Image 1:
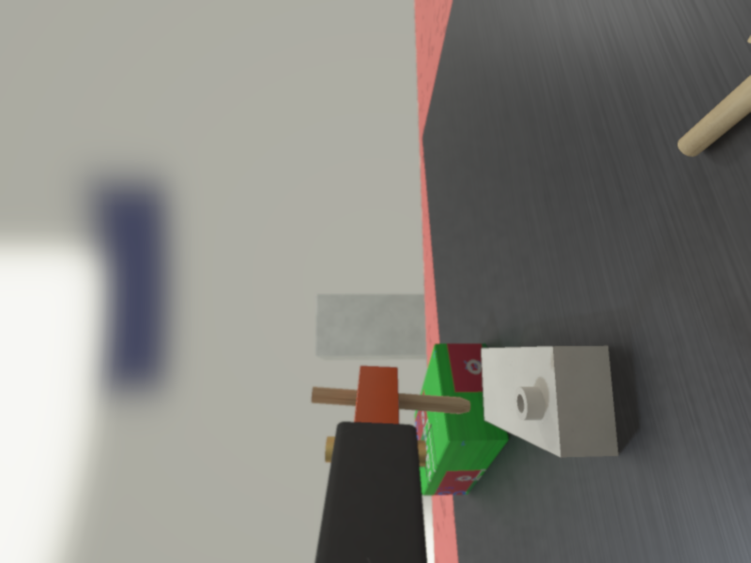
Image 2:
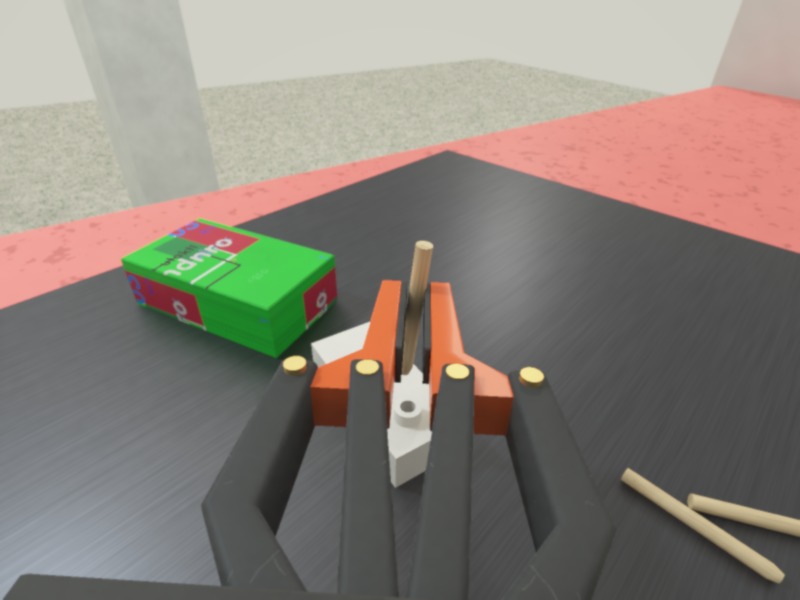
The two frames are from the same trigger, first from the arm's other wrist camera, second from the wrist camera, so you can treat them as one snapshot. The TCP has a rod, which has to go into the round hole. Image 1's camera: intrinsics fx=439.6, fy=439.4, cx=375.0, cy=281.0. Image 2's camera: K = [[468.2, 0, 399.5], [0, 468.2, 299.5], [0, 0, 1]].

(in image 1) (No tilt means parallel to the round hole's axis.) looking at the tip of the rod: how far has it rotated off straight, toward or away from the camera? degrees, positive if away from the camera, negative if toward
+2°
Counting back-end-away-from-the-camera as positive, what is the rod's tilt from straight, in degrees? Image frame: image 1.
-2 degrees
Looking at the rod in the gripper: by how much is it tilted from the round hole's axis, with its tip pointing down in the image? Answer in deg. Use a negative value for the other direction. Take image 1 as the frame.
+5
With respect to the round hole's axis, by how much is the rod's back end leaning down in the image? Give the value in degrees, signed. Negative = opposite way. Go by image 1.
-5
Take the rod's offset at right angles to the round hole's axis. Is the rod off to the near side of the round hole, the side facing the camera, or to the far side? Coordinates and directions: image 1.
far
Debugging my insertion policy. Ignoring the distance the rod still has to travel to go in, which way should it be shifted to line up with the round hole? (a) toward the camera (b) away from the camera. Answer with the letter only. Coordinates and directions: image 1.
a
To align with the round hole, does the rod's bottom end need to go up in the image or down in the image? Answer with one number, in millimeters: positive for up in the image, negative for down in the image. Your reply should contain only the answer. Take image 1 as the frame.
+0.5
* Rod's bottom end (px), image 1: (468, 406)
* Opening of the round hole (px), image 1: (520, 403)
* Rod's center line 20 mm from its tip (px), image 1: (401, 401)
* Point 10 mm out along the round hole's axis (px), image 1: (487, 404)
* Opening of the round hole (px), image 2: (407, 406)
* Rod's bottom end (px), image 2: (404, 372)
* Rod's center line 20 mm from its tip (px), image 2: (412, 322)
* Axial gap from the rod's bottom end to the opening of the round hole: 15.0 mm
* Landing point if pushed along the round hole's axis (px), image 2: (403, 404)
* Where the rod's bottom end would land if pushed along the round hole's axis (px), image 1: (518, 405)
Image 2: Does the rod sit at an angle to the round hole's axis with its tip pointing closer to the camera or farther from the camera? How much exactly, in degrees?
1° closer
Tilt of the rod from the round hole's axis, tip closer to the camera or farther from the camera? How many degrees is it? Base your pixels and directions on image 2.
1° closer
